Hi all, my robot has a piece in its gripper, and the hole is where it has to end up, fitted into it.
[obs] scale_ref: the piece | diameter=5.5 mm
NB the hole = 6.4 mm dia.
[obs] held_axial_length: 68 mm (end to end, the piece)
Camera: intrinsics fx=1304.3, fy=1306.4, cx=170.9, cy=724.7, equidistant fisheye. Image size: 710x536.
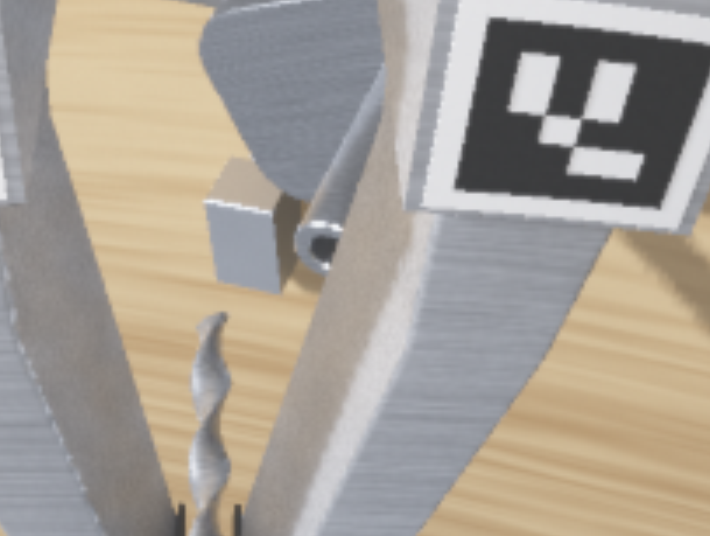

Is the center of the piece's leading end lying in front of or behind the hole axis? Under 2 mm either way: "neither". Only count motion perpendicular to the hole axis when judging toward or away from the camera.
in front

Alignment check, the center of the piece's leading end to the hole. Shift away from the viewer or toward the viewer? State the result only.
away

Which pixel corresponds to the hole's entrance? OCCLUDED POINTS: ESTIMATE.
(329, 253)

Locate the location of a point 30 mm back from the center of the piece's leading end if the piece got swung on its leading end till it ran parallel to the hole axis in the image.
(123, 492)

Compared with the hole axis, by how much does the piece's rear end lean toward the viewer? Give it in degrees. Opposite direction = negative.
7

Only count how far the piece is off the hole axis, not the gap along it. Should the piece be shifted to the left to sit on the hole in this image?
No

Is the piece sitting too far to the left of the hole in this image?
Yes

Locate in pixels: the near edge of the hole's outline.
(336, 240)

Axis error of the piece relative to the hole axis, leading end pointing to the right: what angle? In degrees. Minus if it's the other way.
-20

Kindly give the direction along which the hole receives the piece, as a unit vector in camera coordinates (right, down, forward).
[0.39, -0.86, 0.34]

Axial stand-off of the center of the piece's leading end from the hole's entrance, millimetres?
25.4 mm

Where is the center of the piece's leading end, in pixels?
(212, 321)

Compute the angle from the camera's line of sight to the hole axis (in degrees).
49 degrees

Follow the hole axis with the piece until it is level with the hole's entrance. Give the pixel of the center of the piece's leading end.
(277, 201)

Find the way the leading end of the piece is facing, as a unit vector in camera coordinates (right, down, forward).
[0.03, -0.92, 0.39]
